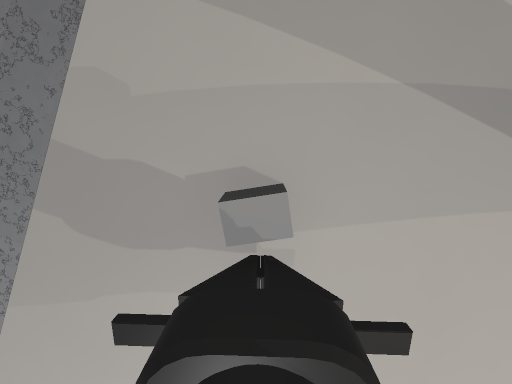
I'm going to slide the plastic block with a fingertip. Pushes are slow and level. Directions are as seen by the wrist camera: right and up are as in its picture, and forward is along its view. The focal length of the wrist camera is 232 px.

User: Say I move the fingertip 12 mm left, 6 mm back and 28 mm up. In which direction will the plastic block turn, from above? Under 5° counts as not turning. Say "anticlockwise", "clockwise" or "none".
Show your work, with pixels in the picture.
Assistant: The push goes from (260, 260) to (243, 222).
In the picture, it goes mostly up.
The center of mass is at (256, 212).
The push's line passes left of the center of mass.
Pushing up, left of the center of mass, turns it clockwise.
Answer: clockwise
